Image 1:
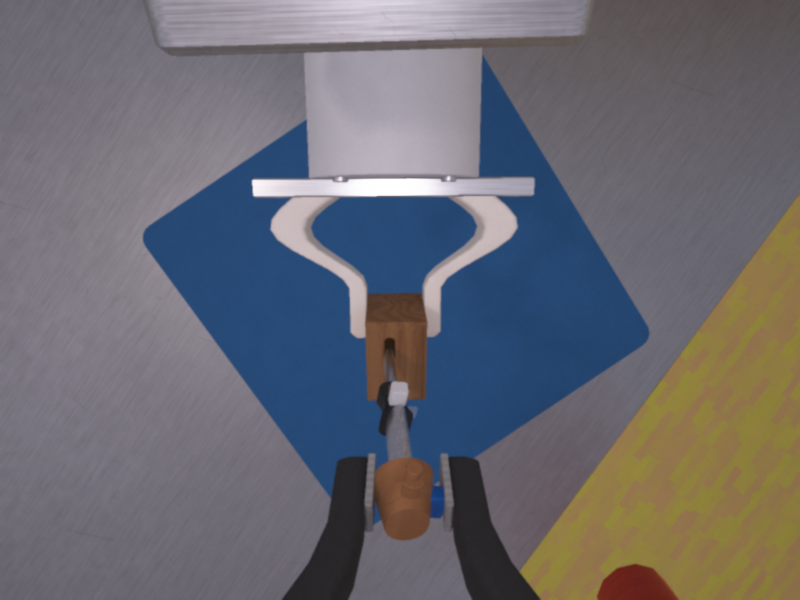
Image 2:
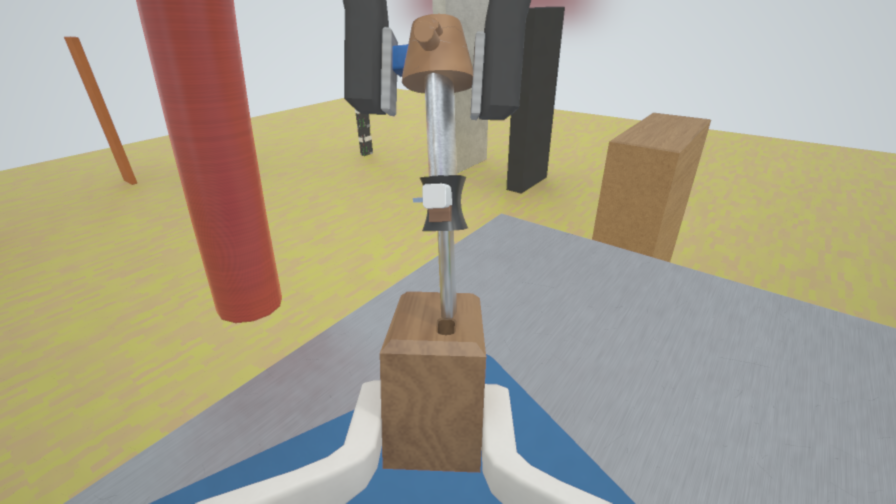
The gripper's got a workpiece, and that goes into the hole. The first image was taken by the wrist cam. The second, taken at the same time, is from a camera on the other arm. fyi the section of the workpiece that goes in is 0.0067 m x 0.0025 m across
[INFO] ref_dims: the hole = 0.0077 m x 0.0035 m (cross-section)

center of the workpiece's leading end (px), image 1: [388, 356]
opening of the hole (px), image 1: [389, 349]
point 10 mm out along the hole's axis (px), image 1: [389, 364]
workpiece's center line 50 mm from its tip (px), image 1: [404, 494]
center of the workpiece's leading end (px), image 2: [449, 314]
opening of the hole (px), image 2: [446, 325]
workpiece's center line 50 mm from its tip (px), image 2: [438, 65]
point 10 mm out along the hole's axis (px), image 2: [447, 279]
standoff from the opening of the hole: 2 mm
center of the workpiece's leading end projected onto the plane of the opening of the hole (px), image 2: [449, 321]
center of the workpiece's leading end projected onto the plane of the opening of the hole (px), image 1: [388, 354]
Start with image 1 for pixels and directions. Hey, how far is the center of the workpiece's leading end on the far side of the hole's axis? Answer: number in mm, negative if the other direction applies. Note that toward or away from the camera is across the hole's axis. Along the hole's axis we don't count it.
+2
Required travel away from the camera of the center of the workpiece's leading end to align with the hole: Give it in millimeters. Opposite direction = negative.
-2
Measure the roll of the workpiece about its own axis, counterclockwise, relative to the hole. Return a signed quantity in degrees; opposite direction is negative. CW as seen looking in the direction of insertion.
-9
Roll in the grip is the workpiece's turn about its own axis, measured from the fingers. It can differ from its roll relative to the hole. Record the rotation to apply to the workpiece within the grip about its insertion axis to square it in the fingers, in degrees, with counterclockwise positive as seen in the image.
+10°
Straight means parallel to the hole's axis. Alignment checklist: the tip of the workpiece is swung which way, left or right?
left
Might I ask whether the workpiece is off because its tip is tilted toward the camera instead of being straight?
Yes
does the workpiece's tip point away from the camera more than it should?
no
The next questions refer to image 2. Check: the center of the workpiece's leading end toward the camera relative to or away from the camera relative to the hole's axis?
away
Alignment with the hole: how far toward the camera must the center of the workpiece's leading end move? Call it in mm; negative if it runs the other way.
+2
